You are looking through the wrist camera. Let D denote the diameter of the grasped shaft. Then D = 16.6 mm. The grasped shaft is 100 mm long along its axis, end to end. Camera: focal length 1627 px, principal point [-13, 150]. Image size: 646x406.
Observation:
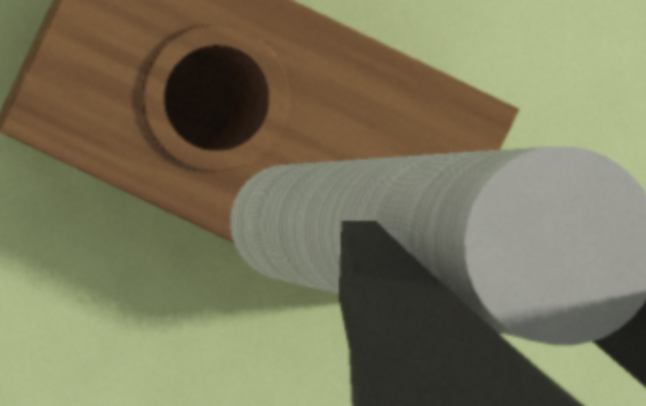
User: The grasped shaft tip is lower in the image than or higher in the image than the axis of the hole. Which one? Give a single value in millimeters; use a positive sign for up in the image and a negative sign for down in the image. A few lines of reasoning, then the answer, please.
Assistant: Tip at [287, 222], hole at [216, 98]
Gap along the axis ≈ 41.1 mm
Pushed straight in, it lands at [237, 202]
Its miss has a component of 104.6 px down in the image
Scale that way ≈ 5.92 px/mm
Offset = 104.6 / 5.92 = 17.7 mm
Final answer: -17.7
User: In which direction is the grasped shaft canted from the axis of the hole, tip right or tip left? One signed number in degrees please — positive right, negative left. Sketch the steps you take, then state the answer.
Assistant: Tip at [287, 222]
50 mm back along its center line: [388, 230]
If it were straight, that would be at [377, 257]
The difference has a component of 11.4 px right
At about 8.78 px/mm, that's 11.4 / 8.78 = 1.3 mm
Its back end leans asin(1.3 / 50) = 1° that way, so its tip points left
Final answer: -1
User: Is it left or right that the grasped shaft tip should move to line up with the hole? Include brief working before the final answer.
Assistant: Tip at [287, 222], hole at [216, 98]
Gap along the axis ≈ 41.1 mm
Pushed straight in, it lands at [237, 202]
Its miss has a component of 21.7 px right
Scale that way ≈ 5.9 px/mm
Offset = 21.7 / 5.9 = 3.7 mm
Final answer: left
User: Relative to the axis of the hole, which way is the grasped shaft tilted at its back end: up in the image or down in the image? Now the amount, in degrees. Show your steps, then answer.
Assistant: Tip at [287, 222]
50 mm back along its center line: [388, 230]
If it were straight, that would be at [377, 257]
The difference has a component of 26.9 px up in the image
At about 8.81 px/mm, that's 26.9 / 8.81 = 3.1 mm
Its back end leans asin(3.1 / 50) = 4° that way, so its tip points down in the image
Final answer: up, 4°
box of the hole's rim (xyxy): [163, 44, 269, 151]
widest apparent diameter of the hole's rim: 107 px
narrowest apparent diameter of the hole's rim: 105 px
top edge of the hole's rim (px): [217, 44]
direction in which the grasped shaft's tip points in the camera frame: [-0.05, 0.02, 1.00]
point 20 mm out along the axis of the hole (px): [237, 98]
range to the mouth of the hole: 27.8 cm
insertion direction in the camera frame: [-0.02, -0.04, 1.00]
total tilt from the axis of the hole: 4°
